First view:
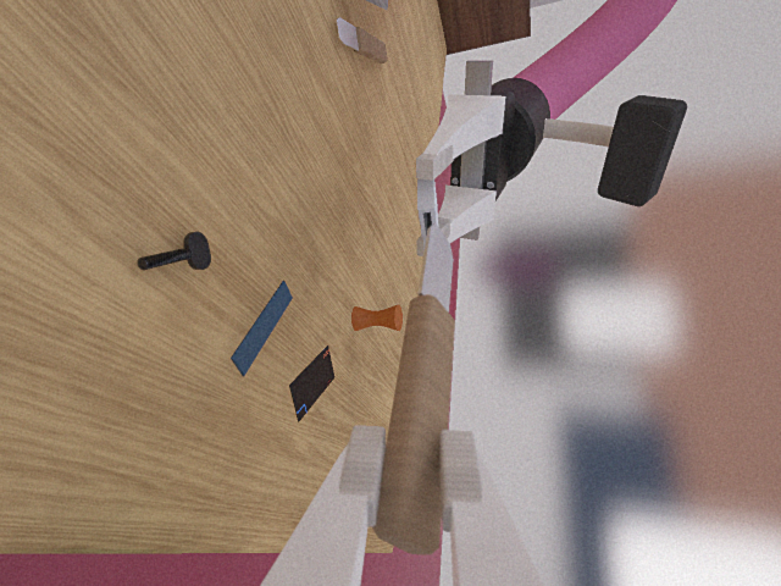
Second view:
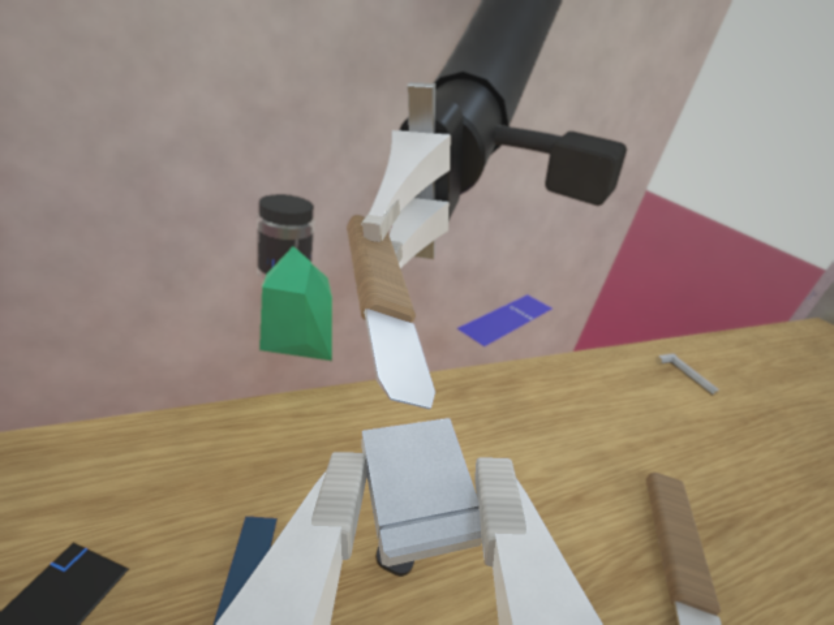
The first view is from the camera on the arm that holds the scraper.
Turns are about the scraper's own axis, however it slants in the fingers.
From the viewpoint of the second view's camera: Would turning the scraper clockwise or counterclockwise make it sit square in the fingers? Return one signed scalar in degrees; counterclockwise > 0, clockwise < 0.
32
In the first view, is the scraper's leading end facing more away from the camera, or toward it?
Away
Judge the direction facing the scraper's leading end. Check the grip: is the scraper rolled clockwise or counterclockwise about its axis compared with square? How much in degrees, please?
32° clockwise
